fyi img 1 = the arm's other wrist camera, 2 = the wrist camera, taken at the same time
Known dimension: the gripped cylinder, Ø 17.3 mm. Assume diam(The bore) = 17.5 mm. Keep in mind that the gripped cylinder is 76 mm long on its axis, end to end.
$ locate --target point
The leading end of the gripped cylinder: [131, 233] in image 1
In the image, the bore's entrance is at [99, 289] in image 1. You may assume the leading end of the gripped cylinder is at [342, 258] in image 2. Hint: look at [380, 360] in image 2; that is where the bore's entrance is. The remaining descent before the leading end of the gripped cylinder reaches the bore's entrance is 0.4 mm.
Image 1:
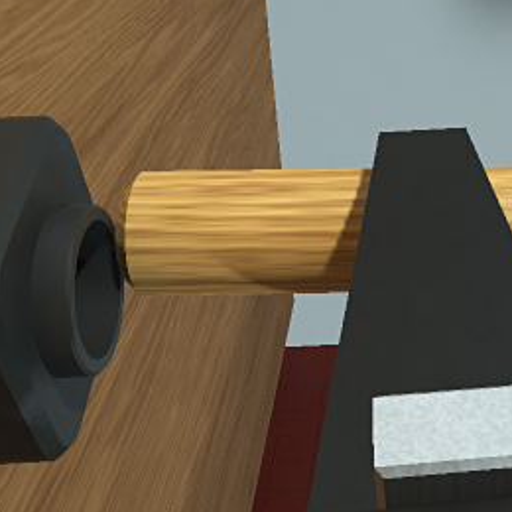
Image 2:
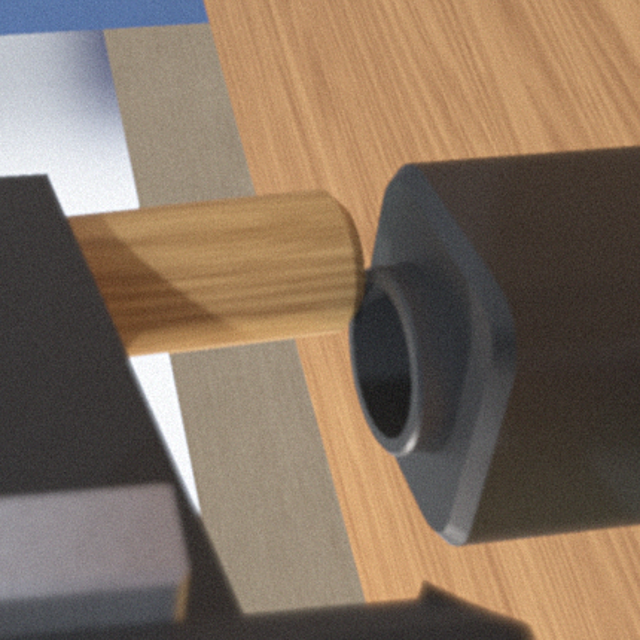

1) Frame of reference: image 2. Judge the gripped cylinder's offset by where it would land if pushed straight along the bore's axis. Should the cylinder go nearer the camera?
Yes
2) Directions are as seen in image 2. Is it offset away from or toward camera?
Away
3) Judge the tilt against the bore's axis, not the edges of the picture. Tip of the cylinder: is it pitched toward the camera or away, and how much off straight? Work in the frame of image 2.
Away, 2°
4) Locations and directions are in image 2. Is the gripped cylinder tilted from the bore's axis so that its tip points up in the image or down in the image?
up
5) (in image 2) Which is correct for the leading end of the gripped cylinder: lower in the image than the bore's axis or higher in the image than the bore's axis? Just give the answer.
higher
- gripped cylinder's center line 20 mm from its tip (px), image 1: [275, 231]
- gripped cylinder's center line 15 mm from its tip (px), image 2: [222, 272]
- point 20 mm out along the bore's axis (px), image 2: [207, 377]
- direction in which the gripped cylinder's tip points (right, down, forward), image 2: [0.98, -0.10, 0.15]
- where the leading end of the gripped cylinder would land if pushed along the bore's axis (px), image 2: [346, 258]
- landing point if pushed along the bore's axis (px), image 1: [128, 233]
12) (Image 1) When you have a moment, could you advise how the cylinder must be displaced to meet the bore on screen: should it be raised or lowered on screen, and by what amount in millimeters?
Lowered, 7.1 mm
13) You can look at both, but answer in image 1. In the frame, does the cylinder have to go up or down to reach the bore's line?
It has to go down in the frame.
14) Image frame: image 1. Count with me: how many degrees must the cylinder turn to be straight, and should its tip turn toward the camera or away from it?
2 degrees, toward the camera.
